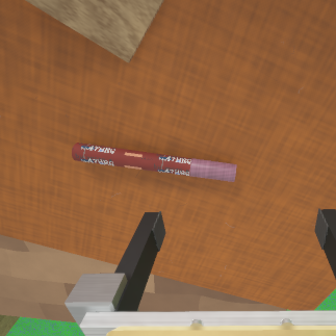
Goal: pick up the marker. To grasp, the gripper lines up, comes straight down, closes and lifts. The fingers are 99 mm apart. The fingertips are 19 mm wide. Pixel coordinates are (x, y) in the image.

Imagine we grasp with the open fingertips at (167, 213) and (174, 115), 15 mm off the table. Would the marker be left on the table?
Yes.
